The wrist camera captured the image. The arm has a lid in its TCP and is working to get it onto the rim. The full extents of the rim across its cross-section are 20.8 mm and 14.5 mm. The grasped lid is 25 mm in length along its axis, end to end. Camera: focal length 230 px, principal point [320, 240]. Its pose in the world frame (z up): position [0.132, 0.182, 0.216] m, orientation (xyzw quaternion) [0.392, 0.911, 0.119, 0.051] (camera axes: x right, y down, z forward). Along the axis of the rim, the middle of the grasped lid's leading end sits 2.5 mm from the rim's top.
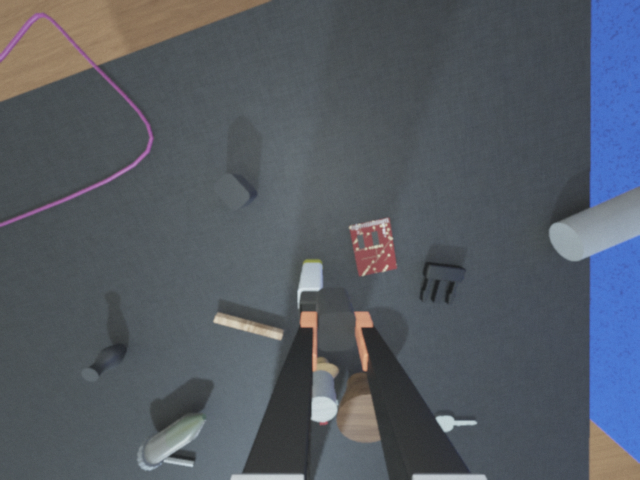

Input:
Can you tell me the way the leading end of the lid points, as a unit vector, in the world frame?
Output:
[-0.02, -0.12, -0.99]

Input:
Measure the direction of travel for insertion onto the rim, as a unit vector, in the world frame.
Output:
[0.00, 0.00, -1.00]

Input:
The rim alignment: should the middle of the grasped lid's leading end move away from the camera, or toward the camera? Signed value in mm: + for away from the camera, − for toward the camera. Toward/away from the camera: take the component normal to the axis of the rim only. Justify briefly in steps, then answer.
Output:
Leading end at [331, 304], rim at [309, 315]
Gap along the axis ≈ 2.5 mm
Pushed straight on, it lands at [331, 303]
Its miss has a component of 12.4 px toward the camera
Scale that way ≈ 1.32 px/mm
Offset = 12.4 / 1.32 = 9.4 mm
Final answer: 9.4

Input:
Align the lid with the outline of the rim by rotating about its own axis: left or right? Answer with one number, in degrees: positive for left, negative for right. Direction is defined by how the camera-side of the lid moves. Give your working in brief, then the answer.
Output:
Across its leading end, its midline runs from [315, 305] to [347, 304]
Matched to the rim, that would run from [315, 305] to [347, 304]
So it's rolled about 0°
Final answer: 0

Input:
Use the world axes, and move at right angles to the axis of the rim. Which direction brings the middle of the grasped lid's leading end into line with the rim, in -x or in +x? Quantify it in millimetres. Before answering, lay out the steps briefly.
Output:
Move right ≈ -14.9 mm, along [-0.69, 0.72, 0.00]
Move away from the camera ≈ 9.4 mm, along [0.72, 0.69, 0.00]
x: -14.9 × -0.69 + 9.4 × 0.72 = 17.0 mm
Final answer: +x, 17.0 mm

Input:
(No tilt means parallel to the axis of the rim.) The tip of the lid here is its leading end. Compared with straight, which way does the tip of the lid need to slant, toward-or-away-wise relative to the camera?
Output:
Away from the camera

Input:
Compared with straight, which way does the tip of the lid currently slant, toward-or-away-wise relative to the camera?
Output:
Toward the camera

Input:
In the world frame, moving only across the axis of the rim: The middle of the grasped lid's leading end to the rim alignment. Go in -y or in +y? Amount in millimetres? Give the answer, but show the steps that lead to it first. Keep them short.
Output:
Move right ≈ -14.9 mm, along [-0.69, 0.72, 0.00]
Move away from the camera ≈ 9.4 mm, along [0.72, 0.69, 0.00]
y: -14.9 × 0.72 + 9.4 × 0.69 = -4.2 mm
Final answer: -y, 4.2 mm

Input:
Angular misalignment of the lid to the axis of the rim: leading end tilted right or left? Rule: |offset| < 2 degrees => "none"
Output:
left

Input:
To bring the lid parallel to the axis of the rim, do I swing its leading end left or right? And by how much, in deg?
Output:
right, 4 degrees

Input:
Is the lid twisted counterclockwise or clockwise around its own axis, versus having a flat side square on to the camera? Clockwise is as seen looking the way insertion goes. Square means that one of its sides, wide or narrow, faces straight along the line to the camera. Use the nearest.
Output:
clockwise
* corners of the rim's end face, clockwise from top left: [298, 301], [320, 301], [320, 328], [299, 328]
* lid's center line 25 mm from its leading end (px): [337, 332]
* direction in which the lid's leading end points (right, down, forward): [-0.08, -0.35, 0.93]
